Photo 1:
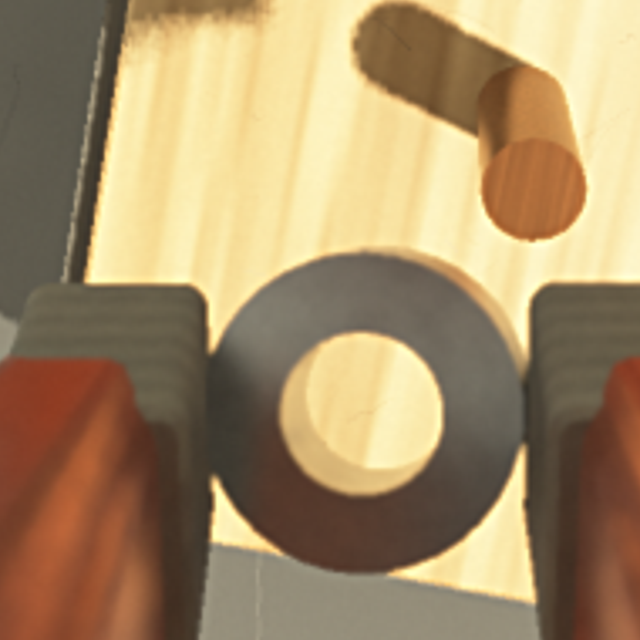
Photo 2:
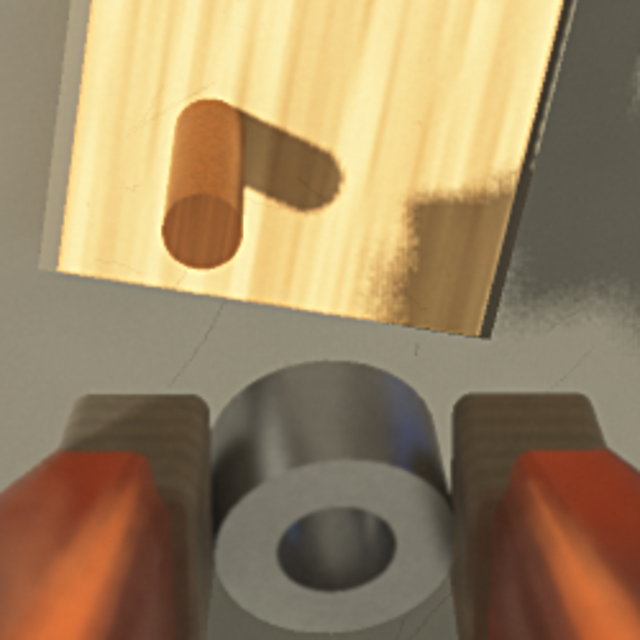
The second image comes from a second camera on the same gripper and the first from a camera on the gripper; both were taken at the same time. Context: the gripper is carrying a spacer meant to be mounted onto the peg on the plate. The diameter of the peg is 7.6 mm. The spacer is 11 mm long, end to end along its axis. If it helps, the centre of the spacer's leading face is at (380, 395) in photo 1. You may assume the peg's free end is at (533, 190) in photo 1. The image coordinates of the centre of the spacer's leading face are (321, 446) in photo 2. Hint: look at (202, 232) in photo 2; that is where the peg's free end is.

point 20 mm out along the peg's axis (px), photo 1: (544, 264)
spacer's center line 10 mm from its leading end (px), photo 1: (362, 413)
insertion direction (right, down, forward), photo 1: [0.07, -0.31, 0.95]
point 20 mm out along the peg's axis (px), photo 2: (195, 323)
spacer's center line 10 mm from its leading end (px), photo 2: (335, 544)
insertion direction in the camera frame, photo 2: [0.00, -0.49, 0.87]
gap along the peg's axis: 43.7 mm
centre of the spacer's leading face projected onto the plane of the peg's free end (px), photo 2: (308, 220)
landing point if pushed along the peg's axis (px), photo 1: (395, 203)
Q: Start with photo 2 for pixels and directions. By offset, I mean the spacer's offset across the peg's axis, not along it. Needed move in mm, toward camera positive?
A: -1.3 mm
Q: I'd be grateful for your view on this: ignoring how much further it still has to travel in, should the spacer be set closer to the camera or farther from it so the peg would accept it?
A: farther
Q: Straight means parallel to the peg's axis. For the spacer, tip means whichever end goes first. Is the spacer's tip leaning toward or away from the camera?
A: It's leaning toward the camera.
